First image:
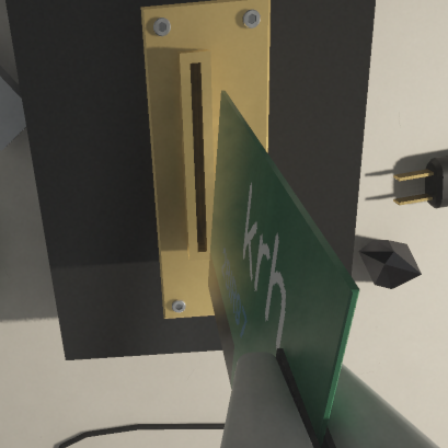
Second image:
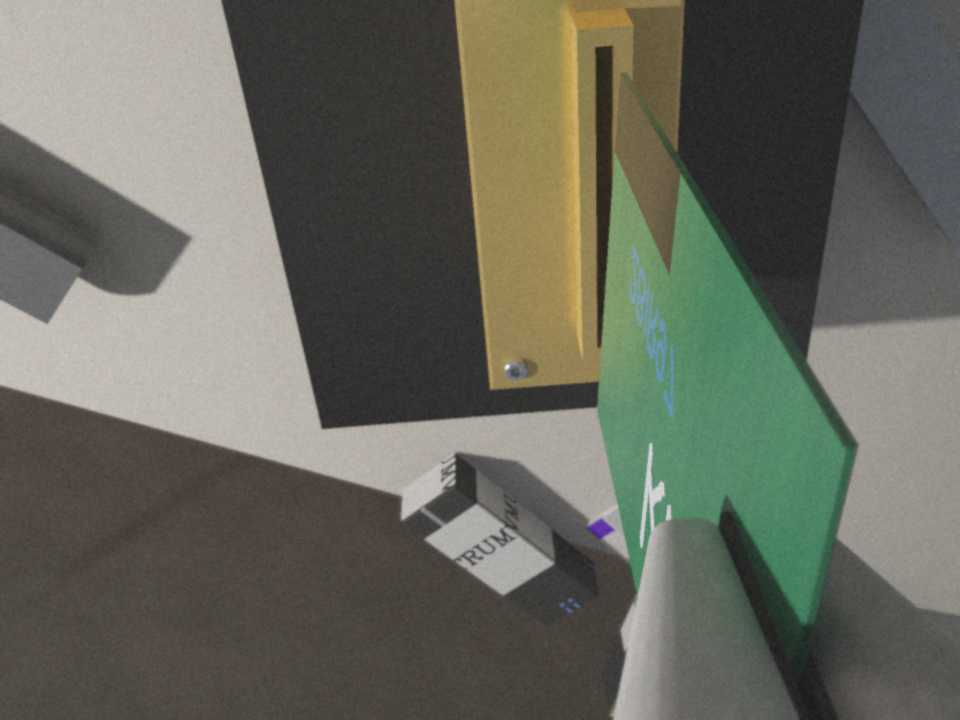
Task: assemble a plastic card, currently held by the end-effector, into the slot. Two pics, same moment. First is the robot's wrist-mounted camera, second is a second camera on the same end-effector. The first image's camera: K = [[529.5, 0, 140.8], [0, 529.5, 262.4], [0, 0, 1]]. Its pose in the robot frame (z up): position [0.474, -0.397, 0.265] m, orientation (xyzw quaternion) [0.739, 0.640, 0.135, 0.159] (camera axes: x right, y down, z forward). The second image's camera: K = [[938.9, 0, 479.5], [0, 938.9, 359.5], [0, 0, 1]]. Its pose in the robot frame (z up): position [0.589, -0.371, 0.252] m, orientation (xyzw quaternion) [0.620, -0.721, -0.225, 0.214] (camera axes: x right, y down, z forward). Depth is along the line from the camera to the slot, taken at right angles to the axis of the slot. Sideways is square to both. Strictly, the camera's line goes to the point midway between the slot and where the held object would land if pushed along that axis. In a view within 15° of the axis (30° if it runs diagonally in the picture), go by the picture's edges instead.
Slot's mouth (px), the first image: (199, 164)
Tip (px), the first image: (215, 196)
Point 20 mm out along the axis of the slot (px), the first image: (206, 182)
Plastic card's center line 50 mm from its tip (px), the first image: (252, 307)
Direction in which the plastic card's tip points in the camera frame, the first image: [-0.01, -0.50, 0.86]
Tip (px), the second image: (610, 258)
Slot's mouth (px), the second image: (604, 212)
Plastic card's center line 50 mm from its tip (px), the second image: (675, 458)
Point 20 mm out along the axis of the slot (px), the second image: (623, 273)
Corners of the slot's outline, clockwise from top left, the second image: (595, 46), (614, 45), (612, 346), (597, 348)
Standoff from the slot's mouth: 21.1 mm
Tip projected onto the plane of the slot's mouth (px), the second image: (592, 194)
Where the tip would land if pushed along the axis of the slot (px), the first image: (206, 175)

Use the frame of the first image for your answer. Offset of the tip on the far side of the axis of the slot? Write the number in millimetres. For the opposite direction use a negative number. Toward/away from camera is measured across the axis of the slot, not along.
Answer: 4.1

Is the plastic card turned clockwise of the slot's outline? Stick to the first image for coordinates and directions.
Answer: Yes.

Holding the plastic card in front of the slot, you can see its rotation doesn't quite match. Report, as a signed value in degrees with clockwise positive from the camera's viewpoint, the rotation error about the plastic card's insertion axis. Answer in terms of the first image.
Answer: +4.3 degrees

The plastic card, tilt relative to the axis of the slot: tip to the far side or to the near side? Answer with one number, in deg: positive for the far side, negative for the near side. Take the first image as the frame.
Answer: -5.9

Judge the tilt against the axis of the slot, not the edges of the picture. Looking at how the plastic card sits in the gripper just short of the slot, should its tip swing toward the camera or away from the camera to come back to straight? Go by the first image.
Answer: Its tip should swing 5.9° away from the camera.

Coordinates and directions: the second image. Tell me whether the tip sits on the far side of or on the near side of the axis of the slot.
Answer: Near side
